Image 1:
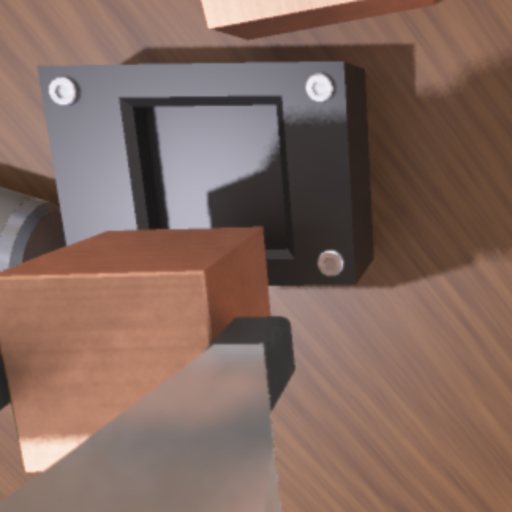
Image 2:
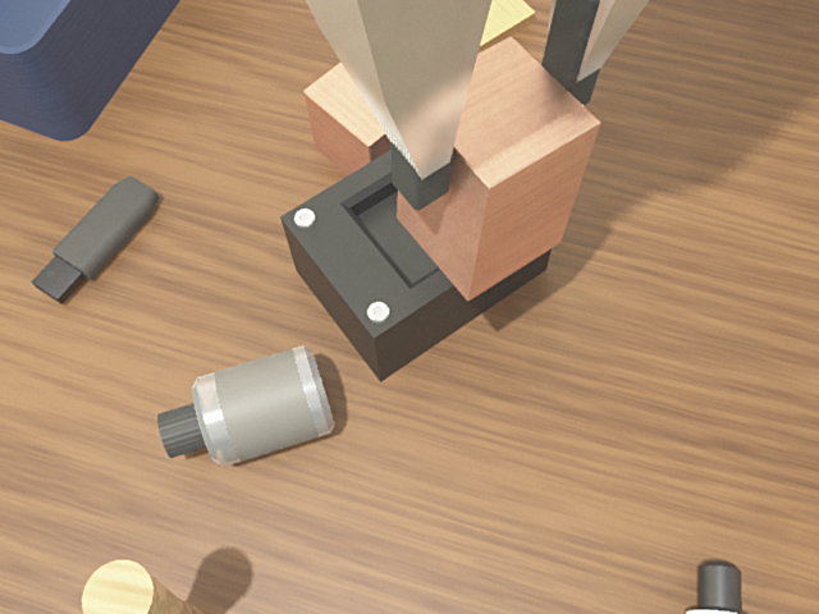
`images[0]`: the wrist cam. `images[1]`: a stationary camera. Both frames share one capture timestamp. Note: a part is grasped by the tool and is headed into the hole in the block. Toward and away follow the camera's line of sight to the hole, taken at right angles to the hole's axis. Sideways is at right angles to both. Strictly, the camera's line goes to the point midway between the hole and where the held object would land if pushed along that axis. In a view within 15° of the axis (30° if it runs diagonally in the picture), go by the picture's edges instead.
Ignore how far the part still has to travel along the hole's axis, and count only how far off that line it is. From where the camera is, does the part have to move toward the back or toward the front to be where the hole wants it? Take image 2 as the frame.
back
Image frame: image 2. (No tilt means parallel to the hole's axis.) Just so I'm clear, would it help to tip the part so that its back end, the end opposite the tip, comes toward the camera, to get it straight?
Yes
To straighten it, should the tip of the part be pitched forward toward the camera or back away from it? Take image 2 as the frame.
The tip should be pitched back away from the camera.
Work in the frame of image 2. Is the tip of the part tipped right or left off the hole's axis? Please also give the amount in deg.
Left, 3.3°
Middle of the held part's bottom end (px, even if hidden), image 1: (195, 303)
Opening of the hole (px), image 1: (209, 180)
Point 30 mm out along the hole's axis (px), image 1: (159, 193)
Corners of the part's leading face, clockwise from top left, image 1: (110, 232), (261, 228), (274, 369), (131, 374)
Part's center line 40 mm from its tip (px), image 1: (132, 357)
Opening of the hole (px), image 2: (423, 213)
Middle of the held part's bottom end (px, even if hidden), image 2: (478, 231)
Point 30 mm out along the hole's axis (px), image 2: (422, 155)
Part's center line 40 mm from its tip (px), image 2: (495, 135)
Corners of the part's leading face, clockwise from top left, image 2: (398, 219), (487, 167), (558, 243), (468, 300)
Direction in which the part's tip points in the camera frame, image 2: [-0.03, 0.48, 0.88]
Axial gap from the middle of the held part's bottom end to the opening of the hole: 21.0 mm
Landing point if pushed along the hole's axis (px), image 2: (474, 267)
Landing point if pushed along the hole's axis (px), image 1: (224, 282)
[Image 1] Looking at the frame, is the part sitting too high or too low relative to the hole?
Too low
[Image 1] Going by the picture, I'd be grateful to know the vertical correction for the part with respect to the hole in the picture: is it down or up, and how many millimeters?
Up, 22.2 mm
